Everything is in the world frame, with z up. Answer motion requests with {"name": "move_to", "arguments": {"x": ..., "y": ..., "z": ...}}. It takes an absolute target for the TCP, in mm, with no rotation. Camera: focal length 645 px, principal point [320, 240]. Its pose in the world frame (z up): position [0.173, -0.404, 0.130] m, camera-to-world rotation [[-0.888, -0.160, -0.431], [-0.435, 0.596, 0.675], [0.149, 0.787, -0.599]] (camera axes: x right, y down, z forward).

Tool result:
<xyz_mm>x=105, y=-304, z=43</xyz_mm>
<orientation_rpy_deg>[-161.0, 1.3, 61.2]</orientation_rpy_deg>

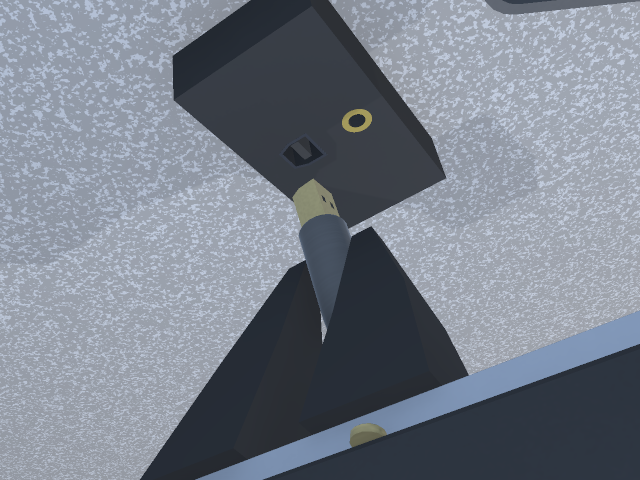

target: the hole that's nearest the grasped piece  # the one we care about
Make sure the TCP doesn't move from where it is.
{"name": "move_to", "arguments": {"x": 105, "y": -304, "z": 43}}
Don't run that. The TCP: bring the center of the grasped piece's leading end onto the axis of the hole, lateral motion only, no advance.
{"name": "move_to", "arguments": {"x": 108, "y": -308, "z": 43}}
